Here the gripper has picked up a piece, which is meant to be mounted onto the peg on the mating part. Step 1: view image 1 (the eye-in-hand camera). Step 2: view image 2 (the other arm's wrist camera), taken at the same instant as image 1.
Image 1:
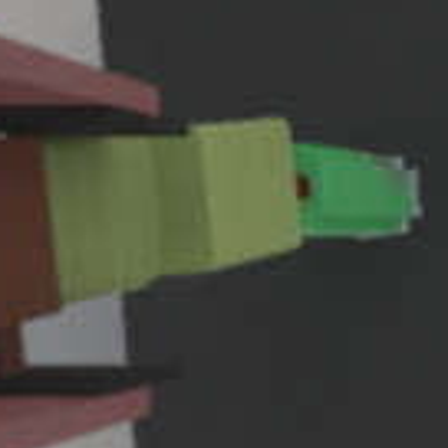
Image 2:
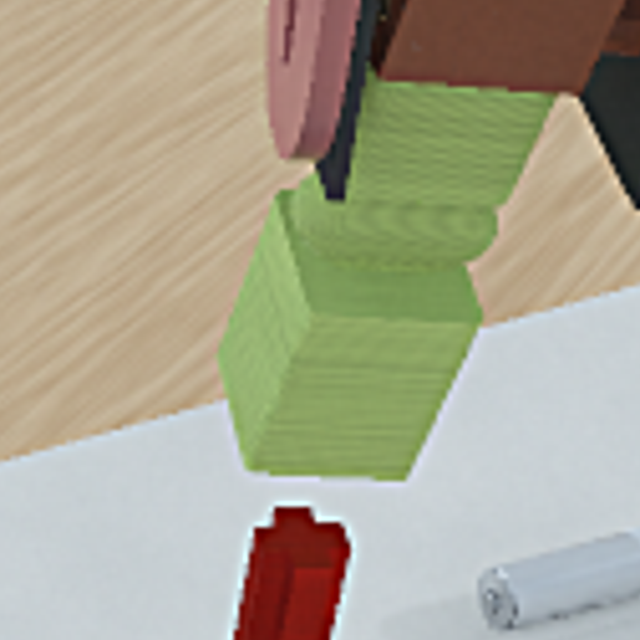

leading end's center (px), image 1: (235, 188)
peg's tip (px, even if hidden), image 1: (186, 182)
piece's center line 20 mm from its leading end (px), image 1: (144, 203)
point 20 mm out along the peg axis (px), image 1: (110, 176)
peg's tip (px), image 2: (303, 537)
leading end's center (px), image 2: (310, 416)
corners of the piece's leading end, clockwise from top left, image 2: (213, 350), (372, 360), (411, 484), (244, 475)
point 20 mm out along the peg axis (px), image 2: (338, 371)
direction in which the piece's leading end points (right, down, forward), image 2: [-0.16, 0.65, 0.74]
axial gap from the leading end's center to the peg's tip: 7 mm
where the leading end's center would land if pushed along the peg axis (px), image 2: (299, 471)
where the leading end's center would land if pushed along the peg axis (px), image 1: (257, 189)

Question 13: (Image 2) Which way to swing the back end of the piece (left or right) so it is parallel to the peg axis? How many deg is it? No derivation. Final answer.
8° left

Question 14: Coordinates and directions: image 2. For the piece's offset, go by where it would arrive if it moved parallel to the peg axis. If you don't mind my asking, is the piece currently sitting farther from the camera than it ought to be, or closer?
farther

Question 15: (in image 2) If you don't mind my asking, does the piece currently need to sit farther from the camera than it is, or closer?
closer

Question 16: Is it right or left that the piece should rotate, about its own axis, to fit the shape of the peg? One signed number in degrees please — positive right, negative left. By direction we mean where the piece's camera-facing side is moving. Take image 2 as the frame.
1

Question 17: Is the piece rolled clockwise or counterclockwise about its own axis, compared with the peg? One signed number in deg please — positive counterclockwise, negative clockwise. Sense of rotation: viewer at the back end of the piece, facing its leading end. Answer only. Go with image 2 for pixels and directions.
-1

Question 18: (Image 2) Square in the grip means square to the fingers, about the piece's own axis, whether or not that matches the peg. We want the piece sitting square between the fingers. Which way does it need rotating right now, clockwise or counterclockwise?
It needs rotating clockwise, by 5°.

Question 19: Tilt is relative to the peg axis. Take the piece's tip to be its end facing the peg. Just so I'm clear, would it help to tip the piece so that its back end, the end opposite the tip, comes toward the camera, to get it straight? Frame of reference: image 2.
No
